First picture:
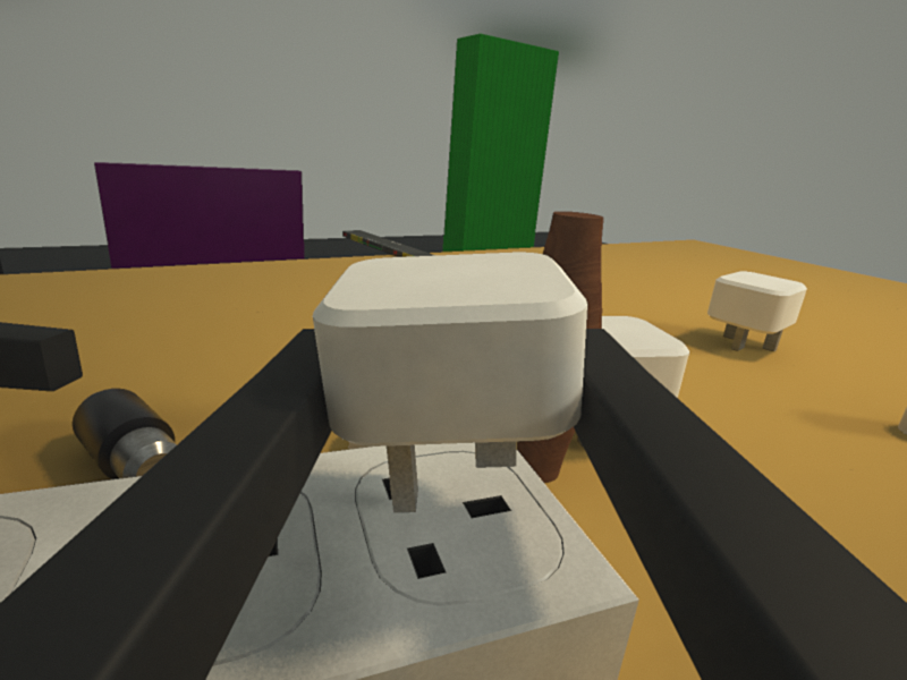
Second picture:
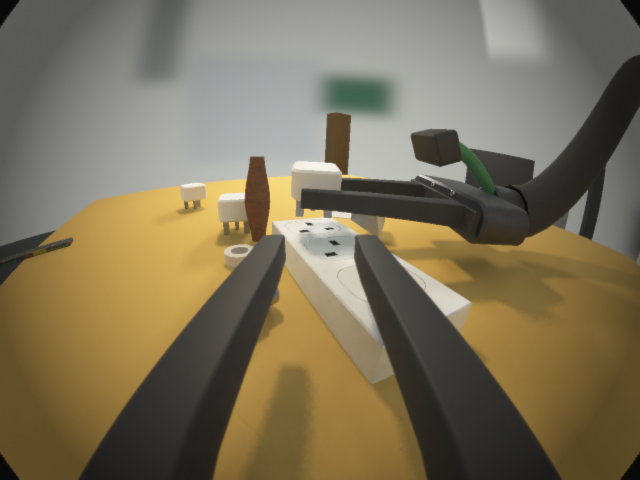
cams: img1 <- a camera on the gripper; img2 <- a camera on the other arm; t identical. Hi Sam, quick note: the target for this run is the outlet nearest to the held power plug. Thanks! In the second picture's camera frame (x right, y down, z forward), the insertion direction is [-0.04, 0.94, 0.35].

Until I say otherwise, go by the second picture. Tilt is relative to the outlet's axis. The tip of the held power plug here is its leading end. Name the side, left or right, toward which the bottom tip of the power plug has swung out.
left
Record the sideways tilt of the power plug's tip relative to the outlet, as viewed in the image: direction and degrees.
Left, 2°
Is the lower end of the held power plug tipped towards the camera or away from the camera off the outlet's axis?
away
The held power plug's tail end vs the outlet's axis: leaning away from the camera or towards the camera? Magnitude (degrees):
7° towards
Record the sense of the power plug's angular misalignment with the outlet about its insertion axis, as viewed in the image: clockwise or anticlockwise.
clockwise
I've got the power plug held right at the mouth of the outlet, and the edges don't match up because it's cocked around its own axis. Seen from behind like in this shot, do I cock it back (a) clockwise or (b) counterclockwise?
b
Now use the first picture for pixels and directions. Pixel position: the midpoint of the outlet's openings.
(454, 512)
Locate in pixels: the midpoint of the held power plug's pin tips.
(458, 464)
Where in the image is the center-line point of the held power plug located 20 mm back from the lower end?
(453, 374)
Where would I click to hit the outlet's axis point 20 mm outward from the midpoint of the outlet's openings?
(461, 429)
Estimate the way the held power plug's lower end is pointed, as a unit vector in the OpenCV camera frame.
[0.04, 0.93, 0.38]
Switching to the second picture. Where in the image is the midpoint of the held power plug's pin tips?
(313, 212)
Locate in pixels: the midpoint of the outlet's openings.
(312, 226)
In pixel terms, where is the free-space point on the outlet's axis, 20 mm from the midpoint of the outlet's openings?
(313, 203)
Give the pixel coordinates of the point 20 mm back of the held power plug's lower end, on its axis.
(314, 189)
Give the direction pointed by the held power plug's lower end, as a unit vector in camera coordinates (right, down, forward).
[-0.07, 0.89, 0.45]
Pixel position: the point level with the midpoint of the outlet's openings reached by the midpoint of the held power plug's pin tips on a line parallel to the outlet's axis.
(312, 226)
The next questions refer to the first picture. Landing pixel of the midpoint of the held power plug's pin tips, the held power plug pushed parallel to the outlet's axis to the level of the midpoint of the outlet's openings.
(453, 512)
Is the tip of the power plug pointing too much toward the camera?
No
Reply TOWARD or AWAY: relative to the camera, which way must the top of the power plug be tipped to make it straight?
AWAY
